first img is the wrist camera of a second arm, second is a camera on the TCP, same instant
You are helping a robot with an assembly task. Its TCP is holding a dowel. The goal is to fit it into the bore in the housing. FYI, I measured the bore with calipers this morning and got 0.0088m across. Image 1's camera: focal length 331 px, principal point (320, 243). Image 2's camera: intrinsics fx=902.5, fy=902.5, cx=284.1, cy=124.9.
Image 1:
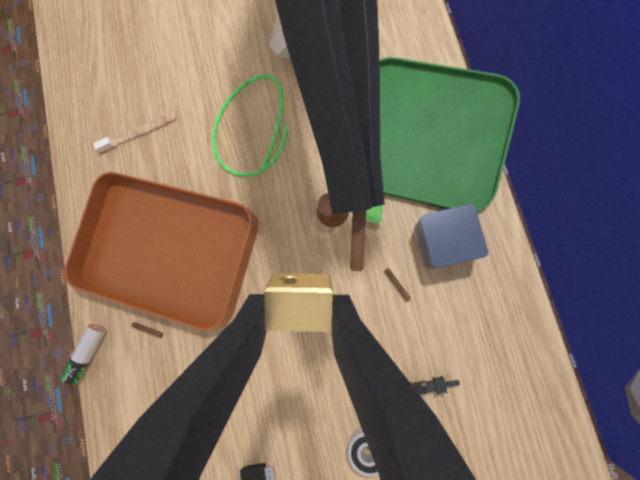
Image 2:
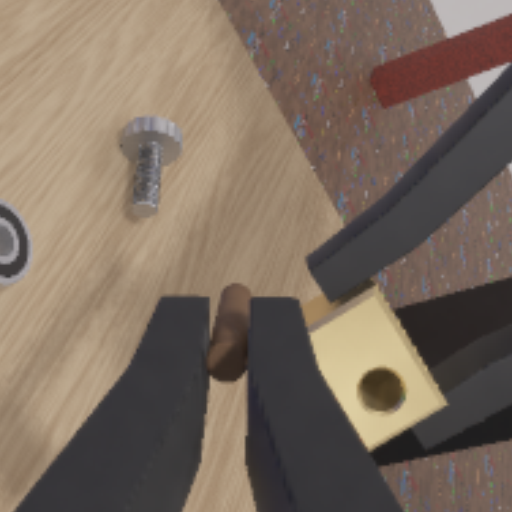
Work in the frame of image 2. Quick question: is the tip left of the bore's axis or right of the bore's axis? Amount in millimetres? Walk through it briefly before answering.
Tip at (236, 298), bore at (381, 391)
Gap along the axis ≈ 0.2 mm
Pushed straight in, it lands at (236, 298)
Its miss has a component of 129.7 px left
Scale that way ≈ 4.98 px/mm
Offset = 129.7 / 4.98 = 26.0 mm
So: Left, 26.0 mm
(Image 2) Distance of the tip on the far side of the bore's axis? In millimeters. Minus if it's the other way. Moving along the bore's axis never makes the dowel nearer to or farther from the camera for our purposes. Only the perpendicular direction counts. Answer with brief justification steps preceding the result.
Image 2: tip at (236, 298), bore at (381, 391)
Image 1: tip at (356, 269), bore at (289, 279)
Let g be the gap along the axis, d the offset away from image 2's camera, and s the offset to the right in image 2
s ≈ -26.1 mm
In image 2 it looks -26.0 mm out along the axis: 0.35 g + 0.92 d + 0.19 s = -26.0
In image 1 it looks 4.6 mm out along the axis: 0.93 g + 0.17 d - 0.33 s = 4.6
Solving: g = -0.1 mm, d = -22.8 mm
So: -22.8
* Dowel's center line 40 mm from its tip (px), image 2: (226, 360)
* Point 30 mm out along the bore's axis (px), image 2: (403, 452)
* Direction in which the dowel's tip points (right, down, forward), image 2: [-0.02, -0.05, 1.00]
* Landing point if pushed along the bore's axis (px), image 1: (356, 269)
